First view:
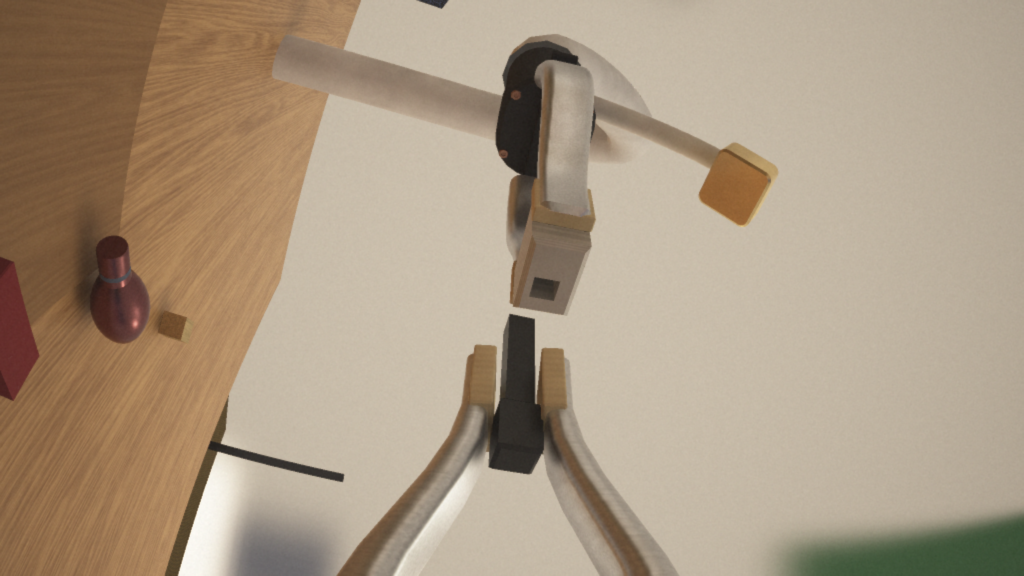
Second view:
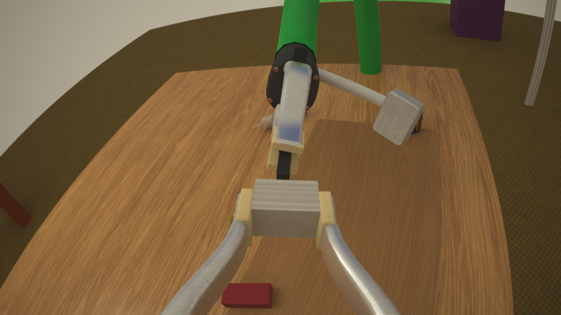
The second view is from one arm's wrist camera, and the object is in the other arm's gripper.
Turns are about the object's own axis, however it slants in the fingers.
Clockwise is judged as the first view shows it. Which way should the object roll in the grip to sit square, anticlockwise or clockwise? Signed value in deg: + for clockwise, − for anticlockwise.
-12
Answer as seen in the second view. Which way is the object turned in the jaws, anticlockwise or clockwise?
Anticlockwise
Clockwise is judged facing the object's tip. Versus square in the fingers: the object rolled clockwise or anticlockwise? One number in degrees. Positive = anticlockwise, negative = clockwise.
+12
